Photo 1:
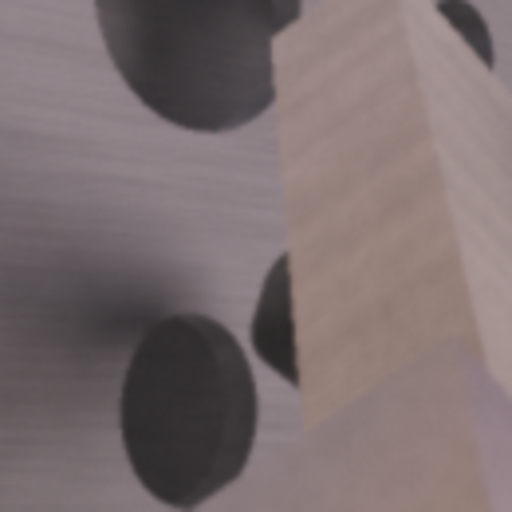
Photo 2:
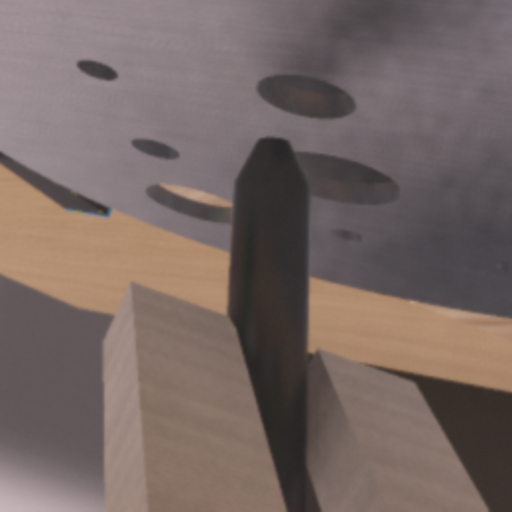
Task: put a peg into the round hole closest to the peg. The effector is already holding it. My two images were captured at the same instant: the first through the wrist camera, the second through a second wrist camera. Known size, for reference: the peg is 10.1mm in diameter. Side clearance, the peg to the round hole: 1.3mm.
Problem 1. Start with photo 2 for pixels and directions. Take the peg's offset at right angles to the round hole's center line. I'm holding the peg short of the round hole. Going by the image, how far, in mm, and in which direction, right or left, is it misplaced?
2.7 mm, left
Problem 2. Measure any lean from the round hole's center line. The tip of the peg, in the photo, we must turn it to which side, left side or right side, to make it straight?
right
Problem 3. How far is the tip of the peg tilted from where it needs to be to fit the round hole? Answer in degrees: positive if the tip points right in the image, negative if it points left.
-10.1°
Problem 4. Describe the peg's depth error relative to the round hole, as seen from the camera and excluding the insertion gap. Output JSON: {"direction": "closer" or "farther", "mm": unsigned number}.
{"direction": "farther", "mm": 5.7}
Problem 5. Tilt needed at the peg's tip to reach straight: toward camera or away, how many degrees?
Away, 6.8°
